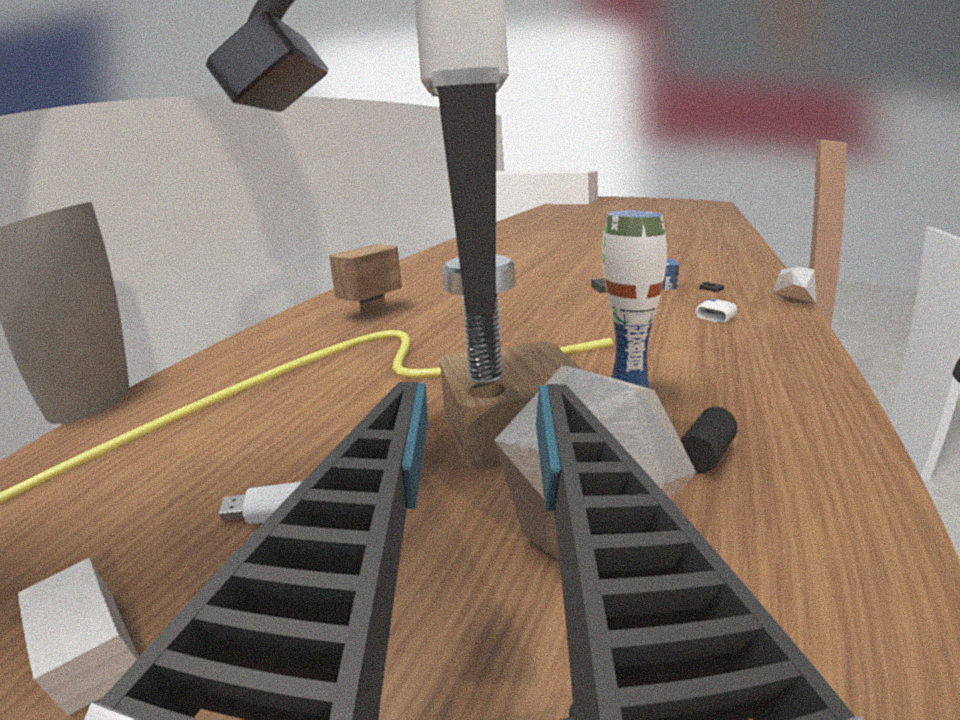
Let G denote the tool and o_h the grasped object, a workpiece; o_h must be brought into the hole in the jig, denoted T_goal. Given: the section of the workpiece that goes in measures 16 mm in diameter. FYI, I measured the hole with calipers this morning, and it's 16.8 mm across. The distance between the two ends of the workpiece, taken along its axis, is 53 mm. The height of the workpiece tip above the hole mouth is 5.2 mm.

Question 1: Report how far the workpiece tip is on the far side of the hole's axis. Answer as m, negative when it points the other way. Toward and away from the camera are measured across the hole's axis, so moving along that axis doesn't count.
0.0036

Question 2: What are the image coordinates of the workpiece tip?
(485, 376)

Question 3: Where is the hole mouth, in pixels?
(486, 389)

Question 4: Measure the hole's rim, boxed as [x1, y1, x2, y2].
[468, 381, 505, 398]

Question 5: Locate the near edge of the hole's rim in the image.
(487, 398)

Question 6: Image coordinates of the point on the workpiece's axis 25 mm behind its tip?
(482, 324)

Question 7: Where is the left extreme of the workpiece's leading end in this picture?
(469, 377)

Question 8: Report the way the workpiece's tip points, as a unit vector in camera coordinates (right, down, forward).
[0.06, 0.92, 0.40]

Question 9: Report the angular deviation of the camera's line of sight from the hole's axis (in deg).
64°

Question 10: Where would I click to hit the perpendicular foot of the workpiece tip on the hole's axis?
(486, 379)

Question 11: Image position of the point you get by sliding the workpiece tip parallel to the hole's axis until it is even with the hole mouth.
(486, 386)

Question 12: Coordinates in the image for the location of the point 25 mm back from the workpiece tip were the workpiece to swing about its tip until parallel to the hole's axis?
(482, 323)
